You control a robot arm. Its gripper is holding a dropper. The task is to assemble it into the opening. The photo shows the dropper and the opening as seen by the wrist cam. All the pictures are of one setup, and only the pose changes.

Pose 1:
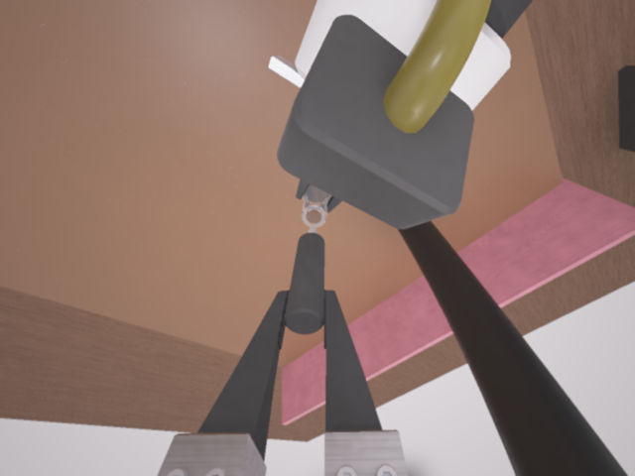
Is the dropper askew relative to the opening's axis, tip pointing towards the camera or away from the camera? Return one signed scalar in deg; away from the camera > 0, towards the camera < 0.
0.0
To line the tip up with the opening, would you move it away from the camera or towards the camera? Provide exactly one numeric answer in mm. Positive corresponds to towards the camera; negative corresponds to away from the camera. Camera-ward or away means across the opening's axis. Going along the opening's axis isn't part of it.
0.0
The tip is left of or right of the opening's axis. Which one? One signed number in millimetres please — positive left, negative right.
0.0
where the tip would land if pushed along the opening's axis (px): (313, 217)

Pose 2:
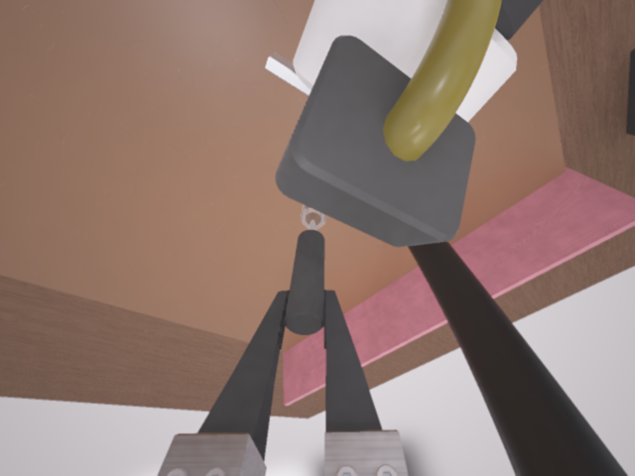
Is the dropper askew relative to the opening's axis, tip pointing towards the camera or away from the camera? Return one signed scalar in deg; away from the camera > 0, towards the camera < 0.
0.0
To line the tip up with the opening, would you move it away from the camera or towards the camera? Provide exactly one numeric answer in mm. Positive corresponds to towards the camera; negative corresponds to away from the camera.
-5.4
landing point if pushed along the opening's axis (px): (313, 212)
